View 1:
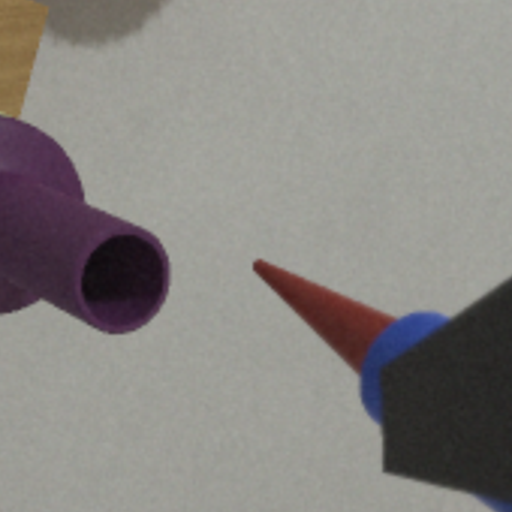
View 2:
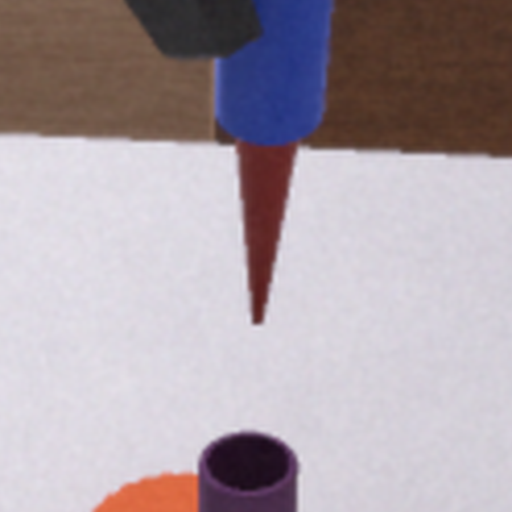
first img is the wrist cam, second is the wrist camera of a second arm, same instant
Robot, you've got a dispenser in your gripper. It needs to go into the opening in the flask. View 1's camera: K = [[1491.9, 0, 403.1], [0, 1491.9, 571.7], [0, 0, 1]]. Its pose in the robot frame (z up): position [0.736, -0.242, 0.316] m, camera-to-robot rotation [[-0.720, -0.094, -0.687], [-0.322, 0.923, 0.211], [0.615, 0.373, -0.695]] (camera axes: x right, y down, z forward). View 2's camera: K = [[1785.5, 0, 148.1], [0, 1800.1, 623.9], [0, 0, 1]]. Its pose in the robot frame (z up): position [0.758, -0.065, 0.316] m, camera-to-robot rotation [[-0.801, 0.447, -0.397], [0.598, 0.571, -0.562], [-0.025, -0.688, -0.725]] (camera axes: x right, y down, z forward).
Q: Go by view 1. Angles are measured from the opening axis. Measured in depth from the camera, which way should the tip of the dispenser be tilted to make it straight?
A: Toward the camera

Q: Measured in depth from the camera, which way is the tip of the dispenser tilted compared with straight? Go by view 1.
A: Away from the camera

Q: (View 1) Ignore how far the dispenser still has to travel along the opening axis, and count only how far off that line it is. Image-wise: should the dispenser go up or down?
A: Down

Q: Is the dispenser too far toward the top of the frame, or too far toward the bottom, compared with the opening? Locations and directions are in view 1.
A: Too far toward the top

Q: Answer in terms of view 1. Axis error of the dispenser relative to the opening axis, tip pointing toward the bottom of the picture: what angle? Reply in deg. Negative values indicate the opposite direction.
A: -6

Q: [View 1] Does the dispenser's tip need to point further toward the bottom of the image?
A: Yes

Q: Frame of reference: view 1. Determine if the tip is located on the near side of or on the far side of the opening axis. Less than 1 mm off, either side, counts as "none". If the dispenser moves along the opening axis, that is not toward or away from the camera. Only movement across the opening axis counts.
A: far side

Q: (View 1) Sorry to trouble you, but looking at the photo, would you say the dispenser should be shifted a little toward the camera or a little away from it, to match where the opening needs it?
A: toward

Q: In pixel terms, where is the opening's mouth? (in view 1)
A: (123, 280)

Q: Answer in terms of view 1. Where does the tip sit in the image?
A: (258, 266)

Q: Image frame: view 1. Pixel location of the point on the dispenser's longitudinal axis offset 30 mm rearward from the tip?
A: (376, 346)

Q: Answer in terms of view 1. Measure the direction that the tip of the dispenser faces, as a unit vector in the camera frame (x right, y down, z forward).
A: [-0.53, -0.46, 0.71]

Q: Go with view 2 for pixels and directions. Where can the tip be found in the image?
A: (257, 320)

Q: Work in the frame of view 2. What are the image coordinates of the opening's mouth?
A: (248, 462)

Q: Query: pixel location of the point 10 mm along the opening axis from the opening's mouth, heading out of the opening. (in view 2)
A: (249, 411)

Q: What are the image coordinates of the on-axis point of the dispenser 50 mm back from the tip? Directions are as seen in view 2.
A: (272, 31)

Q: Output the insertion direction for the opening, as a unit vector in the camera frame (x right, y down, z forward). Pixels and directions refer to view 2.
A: [0.02, 0.69, 0.73]

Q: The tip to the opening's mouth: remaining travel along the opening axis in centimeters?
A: 1.78 cm

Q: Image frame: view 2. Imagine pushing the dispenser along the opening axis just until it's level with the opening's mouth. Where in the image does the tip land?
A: (255, 413)

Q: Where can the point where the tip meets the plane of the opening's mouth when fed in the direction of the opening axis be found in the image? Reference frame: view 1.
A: (189, 236)
